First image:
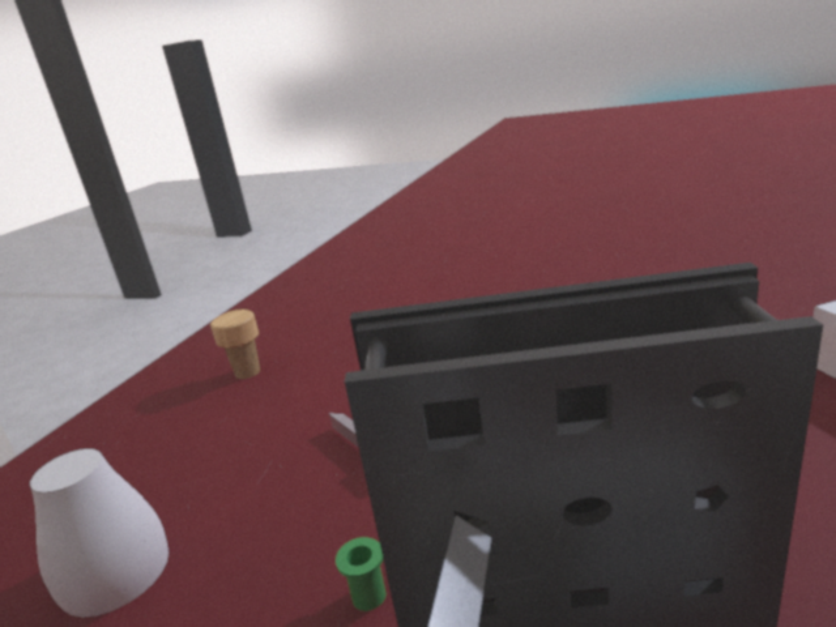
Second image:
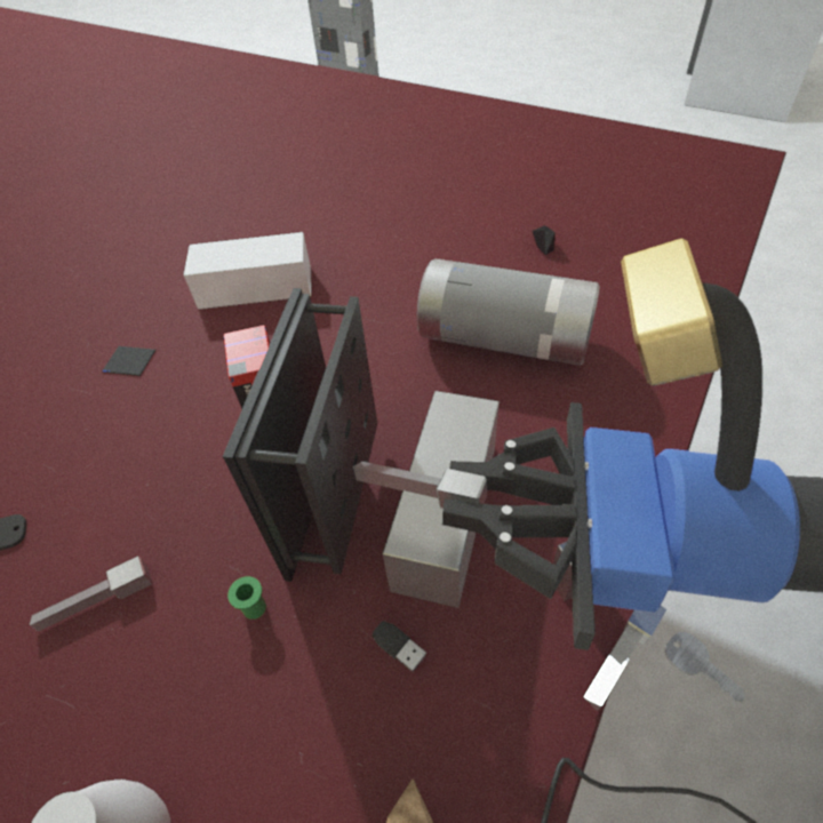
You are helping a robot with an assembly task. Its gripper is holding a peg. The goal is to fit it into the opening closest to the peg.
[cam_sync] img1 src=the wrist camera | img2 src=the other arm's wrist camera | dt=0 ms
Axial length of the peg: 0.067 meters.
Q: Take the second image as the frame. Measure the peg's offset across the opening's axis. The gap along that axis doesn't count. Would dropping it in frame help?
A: Yes
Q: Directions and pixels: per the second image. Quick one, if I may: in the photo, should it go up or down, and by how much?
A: Down, 5.3 mm
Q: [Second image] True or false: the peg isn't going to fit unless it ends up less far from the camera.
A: False
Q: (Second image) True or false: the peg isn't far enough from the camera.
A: True
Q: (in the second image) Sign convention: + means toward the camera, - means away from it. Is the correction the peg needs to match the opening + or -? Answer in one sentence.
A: The correction is -.
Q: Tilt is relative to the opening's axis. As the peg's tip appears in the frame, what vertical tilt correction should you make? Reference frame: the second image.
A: Tip tilted down
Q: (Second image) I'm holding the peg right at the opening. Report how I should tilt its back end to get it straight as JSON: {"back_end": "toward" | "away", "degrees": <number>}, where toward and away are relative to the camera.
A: {"back_end": "away", "degrees": 12}
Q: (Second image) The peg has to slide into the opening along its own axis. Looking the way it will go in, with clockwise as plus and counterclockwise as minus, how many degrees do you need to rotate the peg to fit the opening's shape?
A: -8°
